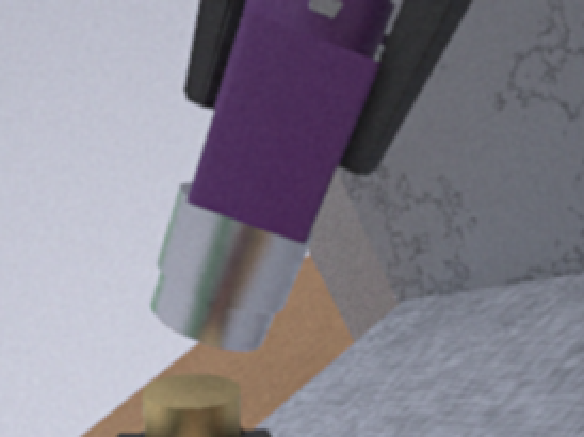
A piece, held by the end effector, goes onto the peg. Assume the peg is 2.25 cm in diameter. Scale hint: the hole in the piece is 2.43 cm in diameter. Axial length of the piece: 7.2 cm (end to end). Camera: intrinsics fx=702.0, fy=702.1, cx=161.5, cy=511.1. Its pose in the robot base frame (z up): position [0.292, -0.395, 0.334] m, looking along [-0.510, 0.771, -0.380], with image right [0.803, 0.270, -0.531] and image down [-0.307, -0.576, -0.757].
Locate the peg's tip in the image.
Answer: (191, 390)

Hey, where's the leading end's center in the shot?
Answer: (206, 323)

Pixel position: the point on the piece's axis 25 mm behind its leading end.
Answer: (242, 223)

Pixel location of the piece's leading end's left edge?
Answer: (150, 305)

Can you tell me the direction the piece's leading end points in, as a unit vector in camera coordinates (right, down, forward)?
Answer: [-0.29, 0.78, 0.56]

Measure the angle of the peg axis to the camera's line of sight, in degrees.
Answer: 70

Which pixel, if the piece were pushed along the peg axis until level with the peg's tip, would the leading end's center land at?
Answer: (207, 355)

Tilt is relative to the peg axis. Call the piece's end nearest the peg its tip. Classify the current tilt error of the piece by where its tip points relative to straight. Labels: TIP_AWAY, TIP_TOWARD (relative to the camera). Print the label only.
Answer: TIP_AWAY

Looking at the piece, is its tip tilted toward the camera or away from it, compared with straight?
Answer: away

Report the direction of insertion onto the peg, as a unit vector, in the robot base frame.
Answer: [-0.49, -0.10, -0.87]

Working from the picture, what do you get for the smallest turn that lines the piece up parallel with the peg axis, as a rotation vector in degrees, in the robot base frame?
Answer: [1, -20, 2]

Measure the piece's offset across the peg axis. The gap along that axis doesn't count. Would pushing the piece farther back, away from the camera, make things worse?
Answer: Yes

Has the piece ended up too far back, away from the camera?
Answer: Yes

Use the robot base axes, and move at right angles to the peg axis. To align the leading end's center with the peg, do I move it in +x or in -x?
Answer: +x

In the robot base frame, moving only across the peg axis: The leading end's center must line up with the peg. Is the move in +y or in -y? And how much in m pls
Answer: 0.0255 m -y

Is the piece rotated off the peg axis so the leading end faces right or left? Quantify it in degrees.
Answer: 20° left
